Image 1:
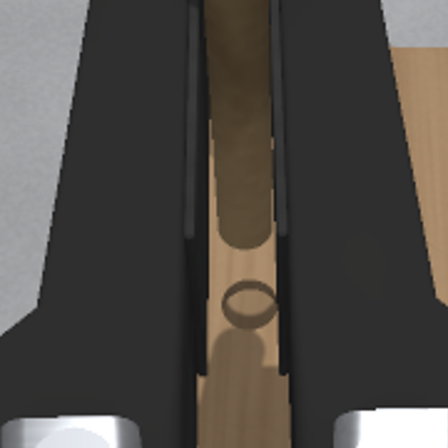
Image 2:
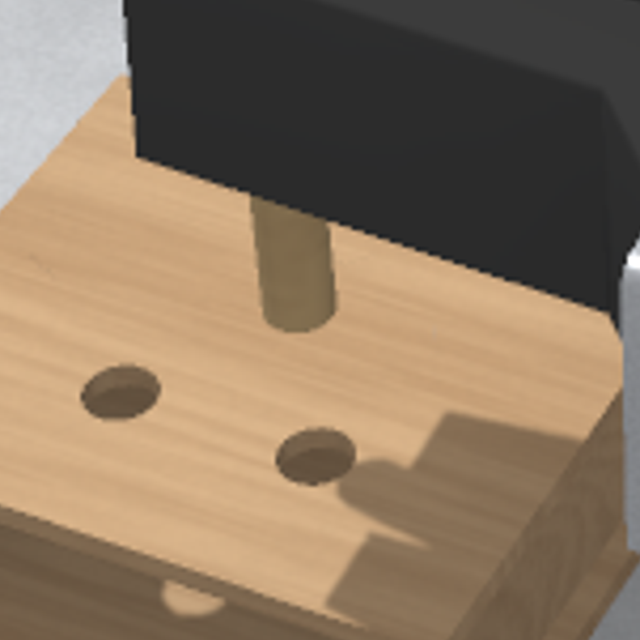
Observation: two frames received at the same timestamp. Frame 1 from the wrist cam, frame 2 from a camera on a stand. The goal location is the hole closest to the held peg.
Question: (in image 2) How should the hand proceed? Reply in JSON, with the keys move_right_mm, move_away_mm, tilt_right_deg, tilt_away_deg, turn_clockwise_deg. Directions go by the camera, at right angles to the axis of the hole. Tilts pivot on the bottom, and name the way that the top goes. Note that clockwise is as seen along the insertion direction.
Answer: {"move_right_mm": 0.0, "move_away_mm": 0.1, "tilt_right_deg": 0, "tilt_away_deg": 0, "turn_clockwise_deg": 0}
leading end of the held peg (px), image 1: (245, 228)
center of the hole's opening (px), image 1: (249, 304)
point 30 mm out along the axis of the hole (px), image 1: (241, 105)
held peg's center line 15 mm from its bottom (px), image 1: (241, 123)
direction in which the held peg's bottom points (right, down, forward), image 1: [0.02, 0.73, 0.69]
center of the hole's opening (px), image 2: (316, 456)
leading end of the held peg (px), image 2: (300, 311)
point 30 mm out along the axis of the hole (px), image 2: (278, 102)
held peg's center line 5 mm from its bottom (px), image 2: (293, 252)
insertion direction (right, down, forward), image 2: [0.04, 0.87, 0.50]
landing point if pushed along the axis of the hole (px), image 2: (315, 457)
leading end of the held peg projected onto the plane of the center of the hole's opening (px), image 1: (248, 304)
